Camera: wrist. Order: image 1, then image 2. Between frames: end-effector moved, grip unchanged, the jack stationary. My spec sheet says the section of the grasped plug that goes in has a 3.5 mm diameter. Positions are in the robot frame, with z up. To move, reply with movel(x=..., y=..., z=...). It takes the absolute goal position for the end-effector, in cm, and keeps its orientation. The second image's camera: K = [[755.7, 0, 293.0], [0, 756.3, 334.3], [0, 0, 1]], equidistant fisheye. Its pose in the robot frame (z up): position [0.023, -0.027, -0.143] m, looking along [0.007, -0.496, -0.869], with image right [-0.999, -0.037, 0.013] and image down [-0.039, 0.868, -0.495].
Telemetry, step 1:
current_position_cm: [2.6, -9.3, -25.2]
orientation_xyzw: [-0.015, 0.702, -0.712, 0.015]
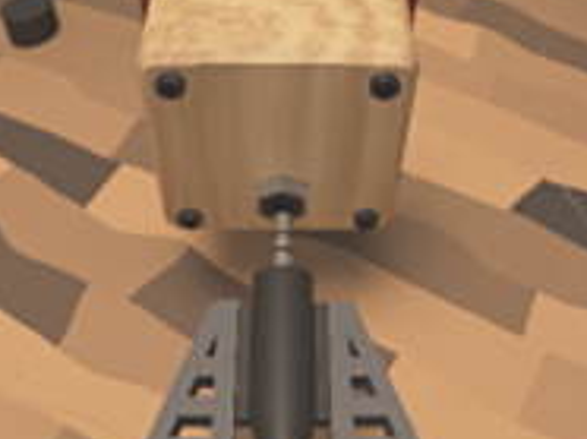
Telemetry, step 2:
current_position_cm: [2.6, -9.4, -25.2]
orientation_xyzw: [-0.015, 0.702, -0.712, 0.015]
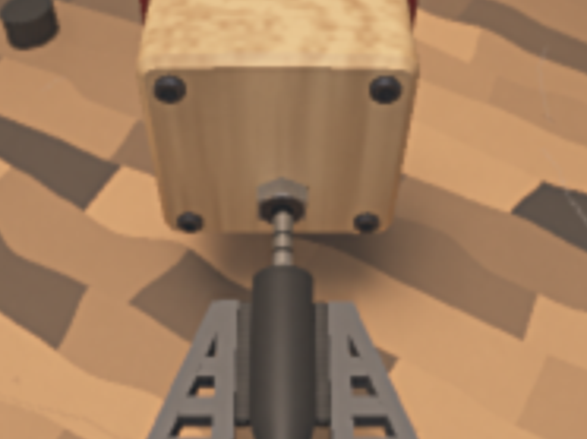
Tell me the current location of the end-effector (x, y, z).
[2.6, -9.4, -25.2]
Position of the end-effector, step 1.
[2.6, -9.3, -25.2]
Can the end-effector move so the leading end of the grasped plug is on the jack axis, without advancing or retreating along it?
movel(x=2.6, y=-9.4, z=-25.2)
